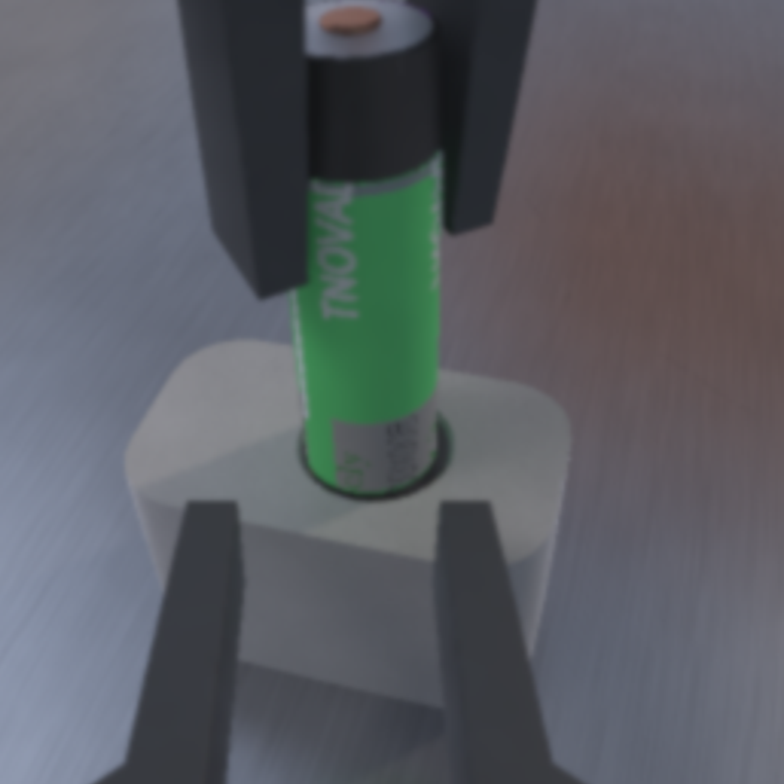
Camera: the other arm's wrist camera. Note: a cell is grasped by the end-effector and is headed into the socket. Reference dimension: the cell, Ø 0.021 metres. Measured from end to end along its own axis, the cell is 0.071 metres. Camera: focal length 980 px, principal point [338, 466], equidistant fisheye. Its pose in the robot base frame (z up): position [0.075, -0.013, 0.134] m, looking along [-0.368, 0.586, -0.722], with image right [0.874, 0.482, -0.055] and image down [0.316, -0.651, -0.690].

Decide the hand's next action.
It's lined up and straight, so guide it straight in.
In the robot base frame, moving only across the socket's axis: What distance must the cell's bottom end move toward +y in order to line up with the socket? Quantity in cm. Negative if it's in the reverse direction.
0.11
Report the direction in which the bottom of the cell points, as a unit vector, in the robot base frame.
[0.00, 0.00, -1.00]
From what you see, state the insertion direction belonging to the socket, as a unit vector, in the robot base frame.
[0.00, 0.00, -1.00]
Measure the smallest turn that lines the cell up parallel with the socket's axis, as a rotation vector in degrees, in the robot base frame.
[0, 0, 0]
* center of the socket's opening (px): [375, 443]
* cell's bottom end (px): [370, 446]
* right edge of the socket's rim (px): [449, 440]
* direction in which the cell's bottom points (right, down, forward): [0.05, 0.69, 0.72]
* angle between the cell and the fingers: 8°
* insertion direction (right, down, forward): [0.05, 0.69, 0.72]
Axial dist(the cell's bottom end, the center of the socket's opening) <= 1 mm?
yes
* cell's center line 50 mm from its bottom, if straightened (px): [357, 170]
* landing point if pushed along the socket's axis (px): [370, 447]
